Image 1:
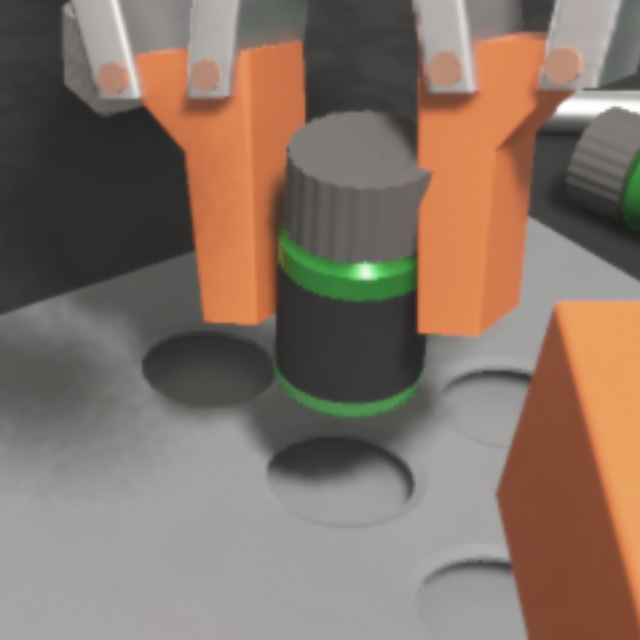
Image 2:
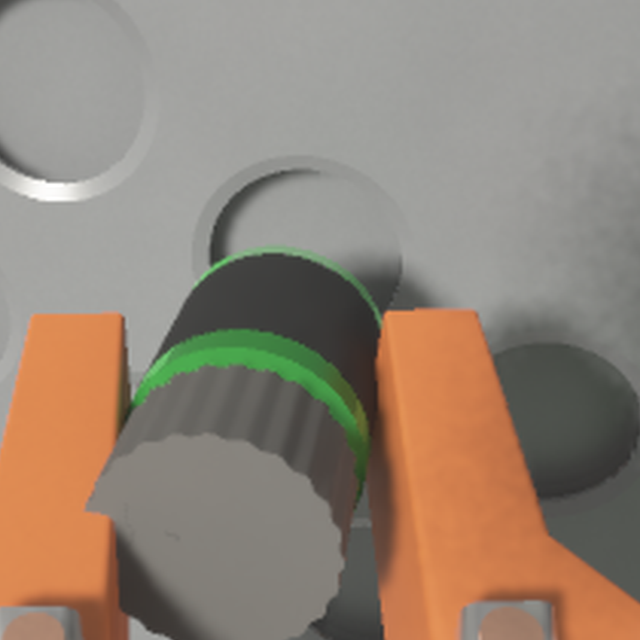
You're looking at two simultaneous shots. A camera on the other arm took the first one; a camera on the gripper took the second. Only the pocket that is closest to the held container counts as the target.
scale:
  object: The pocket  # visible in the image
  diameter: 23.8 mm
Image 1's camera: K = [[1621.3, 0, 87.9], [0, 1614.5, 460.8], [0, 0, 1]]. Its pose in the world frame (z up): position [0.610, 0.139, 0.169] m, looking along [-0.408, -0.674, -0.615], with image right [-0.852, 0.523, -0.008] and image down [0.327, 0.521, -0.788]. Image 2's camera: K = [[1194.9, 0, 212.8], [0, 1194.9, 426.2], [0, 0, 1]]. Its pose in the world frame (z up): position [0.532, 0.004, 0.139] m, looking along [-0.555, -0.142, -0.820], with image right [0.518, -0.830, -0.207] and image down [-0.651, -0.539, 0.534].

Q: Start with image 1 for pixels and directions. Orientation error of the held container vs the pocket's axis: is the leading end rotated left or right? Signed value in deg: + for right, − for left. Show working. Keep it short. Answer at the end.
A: Leading end at [347, 379]
30 mm back along its center line: [359, 213]
If it were straight, that would be at [366, 208]
The difference has a component of 6.1 px left
At about 7.11 px/mm, that's 6.1 / 7.11 = 0.9 mm
Its back end leans asin(0.9 / 30) = 2° that way, so its leading end points right
Answer: 2

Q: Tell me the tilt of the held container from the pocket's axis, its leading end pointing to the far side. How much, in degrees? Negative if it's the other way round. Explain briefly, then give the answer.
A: Leading end at [347, 379]
30 mm back along its center line: [359, 213]
If it were straight, that would be at [366, 208]
The difference has a component of 5.5 px to the near side
At about 3.42 px/mm, that's 5.5 / 3.42 = 1.6 mm
Its back end leans asin(1.6 / 30) = 3° that way, so its leading end points to the far side
Answer: 3

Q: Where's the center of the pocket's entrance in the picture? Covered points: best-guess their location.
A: [340, 472]

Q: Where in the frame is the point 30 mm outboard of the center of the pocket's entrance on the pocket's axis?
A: [357, 316]

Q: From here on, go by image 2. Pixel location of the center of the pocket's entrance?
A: [302, 265]

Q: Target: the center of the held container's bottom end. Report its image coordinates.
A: [283, 336]

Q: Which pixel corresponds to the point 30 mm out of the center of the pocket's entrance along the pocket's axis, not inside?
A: [259, 391]

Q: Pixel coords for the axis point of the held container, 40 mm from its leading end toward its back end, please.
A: [212, 545]

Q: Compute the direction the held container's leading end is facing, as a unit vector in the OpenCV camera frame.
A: [0.19, -0.48, 0.85]

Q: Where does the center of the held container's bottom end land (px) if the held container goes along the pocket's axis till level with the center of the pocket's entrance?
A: [307, 265]

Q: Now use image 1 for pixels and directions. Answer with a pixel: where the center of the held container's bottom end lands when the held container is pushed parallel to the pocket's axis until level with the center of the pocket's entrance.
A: [337, 472]
